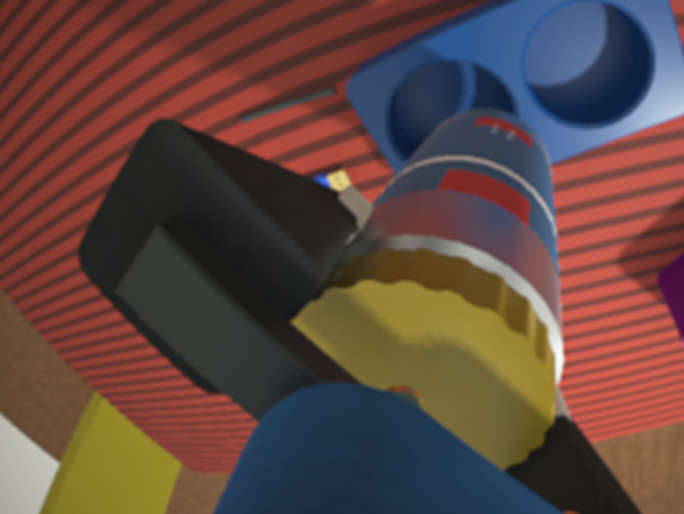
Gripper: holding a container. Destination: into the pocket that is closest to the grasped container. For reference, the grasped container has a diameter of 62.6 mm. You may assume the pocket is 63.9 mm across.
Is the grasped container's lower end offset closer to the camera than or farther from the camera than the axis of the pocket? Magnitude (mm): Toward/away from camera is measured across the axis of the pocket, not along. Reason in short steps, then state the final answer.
Leading end at (485, 171), pocket at (451, 123)
Gap along the axis ≈ 19.5 mm
Pushed straight in, it lands at (484, 154)
Its miss has a component of 31.7 px farther from the camera
Scale that way ≈ 1.79 px/mm
Offset = 31.7 / 1.79 = 17.7 mm
Answer: Farther, 17.7 mm
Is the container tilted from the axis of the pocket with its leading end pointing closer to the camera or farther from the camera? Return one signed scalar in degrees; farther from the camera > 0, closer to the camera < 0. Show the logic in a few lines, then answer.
If it were straight, the container would be seen about 28° from end-on
It's seen about 19° from end-on
Its back end leans 28 - 19 = 9° closer to the camera, so its leading end points farther from the camera
Answer: 9
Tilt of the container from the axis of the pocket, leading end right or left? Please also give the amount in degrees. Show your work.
Leading end at (485, 171)
50 mm back along its center line: (471, 213)
If it were straight, that would be at (490, 232)
The difference has a component of 18.3 px left
At about 2.61 px/mm, that's 18.3 / 2.61 = 7.0 mm
Its back end leans asin(7.0 / 50) = 8° that way, so its leading end points right
Answer: Right, 8 degrees
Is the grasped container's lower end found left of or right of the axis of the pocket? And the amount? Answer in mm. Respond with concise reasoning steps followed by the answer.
Leading end at (485, 171), pocket at (451, 123)
Gap along the axis ≈ 19.5 mm
Pushed straight in, it lands at (484, 154)
Its miss has a component of 32.0 px right
Scale that way ≈ 1.98 px/mm
Offset = 32.0 / 1.98 = 16.2 mm
Answer: Right, 16.2 mm
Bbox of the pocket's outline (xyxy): [388, 61, 515, 178]
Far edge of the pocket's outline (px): (453, 178)
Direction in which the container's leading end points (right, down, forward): [0.16, -0.49, 0.85]
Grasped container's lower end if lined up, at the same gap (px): (450, 138)
